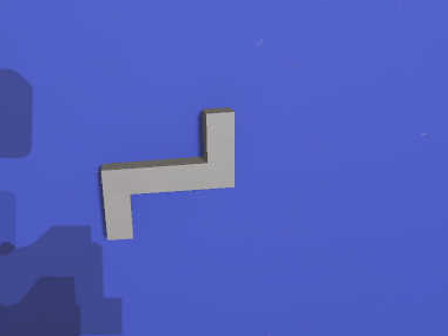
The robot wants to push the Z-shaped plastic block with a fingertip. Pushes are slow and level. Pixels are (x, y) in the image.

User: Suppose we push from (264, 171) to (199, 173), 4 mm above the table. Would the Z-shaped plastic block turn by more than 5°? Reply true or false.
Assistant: false
